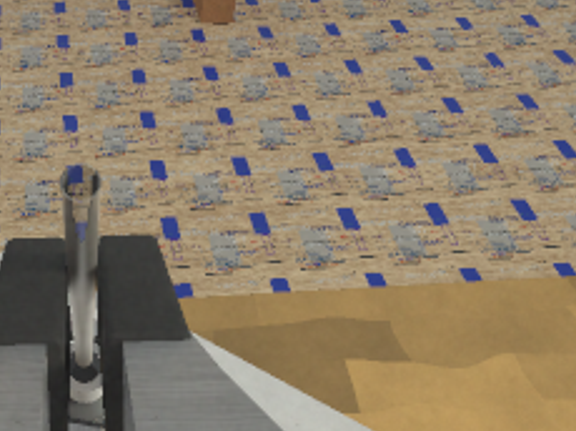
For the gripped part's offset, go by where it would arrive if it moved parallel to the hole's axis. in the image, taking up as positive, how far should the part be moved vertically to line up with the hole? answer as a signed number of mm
-2.0 mm
